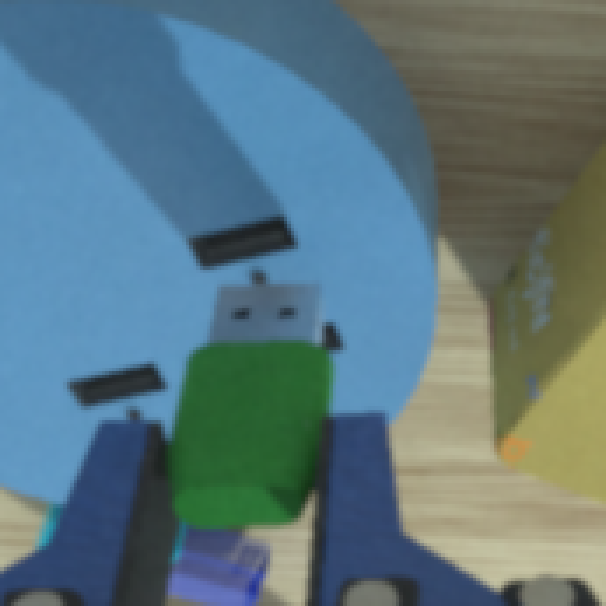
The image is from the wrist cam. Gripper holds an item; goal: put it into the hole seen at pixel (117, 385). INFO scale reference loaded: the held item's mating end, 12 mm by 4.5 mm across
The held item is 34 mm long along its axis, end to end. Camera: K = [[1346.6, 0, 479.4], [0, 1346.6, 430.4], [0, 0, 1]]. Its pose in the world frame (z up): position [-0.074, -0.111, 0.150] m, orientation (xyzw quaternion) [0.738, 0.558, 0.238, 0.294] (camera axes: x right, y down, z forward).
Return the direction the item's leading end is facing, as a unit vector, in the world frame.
[0.02, 0.00, -1.00]
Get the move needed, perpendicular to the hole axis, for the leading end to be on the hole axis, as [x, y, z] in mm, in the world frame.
[11.0, -25.9, 0.0]
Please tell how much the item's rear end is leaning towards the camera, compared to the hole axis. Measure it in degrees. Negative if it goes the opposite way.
1.0
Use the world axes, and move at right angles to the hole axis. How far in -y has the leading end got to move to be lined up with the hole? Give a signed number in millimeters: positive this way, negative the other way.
25.9
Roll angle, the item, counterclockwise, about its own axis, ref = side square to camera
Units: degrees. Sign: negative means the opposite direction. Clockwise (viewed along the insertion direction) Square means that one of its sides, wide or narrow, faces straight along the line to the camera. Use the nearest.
14.4
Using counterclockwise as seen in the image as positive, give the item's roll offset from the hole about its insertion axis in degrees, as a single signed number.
-13.9
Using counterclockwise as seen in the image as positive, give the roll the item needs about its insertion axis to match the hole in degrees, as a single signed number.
13.9
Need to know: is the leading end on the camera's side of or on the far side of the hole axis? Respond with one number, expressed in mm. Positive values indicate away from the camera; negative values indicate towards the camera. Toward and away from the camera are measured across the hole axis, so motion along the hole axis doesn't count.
-23.1
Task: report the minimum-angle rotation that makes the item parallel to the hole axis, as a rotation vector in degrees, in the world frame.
[0, 1, 0]
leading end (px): (271, 298)
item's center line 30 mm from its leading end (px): (243, 480)
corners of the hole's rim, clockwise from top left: (63, 382), (153, 361), (169, 389), (81, 409)
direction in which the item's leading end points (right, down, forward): [-0.02, -0.69, 0.73]
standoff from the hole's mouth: 4.3 mm
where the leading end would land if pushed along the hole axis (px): (275, 275)
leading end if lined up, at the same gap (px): (111, 409)
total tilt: 1.2°
